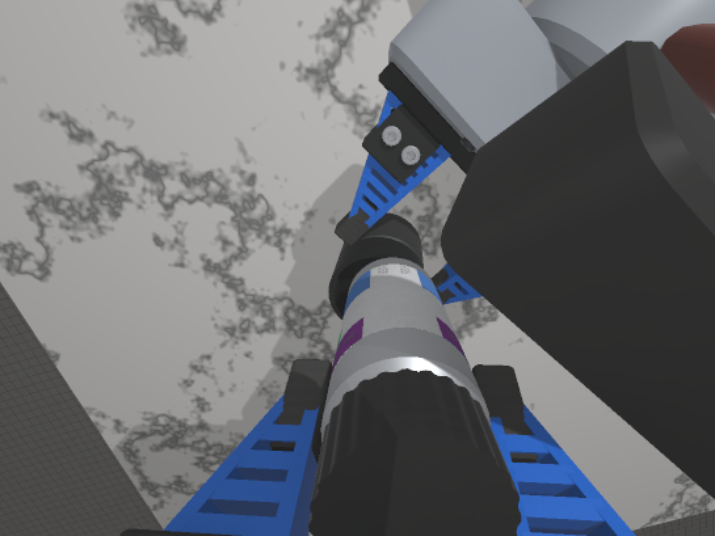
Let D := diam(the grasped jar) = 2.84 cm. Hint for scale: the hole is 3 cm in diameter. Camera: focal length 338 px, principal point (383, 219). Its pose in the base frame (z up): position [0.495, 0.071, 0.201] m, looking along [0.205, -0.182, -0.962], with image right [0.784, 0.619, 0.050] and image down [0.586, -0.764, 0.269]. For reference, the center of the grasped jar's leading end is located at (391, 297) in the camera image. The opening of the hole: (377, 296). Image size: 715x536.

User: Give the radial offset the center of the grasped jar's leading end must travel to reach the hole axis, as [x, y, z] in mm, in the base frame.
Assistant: [-2.5, -5.0, -0.9]
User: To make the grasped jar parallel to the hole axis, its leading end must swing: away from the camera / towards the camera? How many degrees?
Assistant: 13 degrees towards
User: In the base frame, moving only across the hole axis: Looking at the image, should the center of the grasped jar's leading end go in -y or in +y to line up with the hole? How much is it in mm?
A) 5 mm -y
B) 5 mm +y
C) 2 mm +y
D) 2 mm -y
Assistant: A
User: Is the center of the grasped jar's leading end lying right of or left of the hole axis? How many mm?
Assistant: 5 mm right
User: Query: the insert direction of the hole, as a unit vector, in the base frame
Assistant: [0.00, 0.17, -0.99]
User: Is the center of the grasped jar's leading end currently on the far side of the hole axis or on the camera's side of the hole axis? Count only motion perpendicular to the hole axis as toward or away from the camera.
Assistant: camera's side
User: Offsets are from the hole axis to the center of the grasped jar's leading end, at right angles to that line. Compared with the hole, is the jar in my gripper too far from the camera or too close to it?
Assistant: It's too close to the camera.
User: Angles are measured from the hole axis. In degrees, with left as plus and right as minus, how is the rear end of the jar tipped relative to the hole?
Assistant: -3°
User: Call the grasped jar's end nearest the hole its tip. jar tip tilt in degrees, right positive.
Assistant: -3
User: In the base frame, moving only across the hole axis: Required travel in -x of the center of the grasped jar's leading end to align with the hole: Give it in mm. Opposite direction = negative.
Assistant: 3
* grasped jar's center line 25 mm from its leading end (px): (396, 338)
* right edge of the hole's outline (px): (421, 300)
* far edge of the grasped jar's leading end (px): (389, 331)
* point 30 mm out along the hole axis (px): (368, 366)
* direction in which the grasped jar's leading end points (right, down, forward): [-0.02, -0.19, 0.98]
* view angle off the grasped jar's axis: 24 degrees
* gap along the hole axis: 4 mm
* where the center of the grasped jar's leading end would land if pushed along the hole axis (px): (392, 290)
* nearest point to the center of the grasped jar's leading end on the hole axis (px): (376, 303)
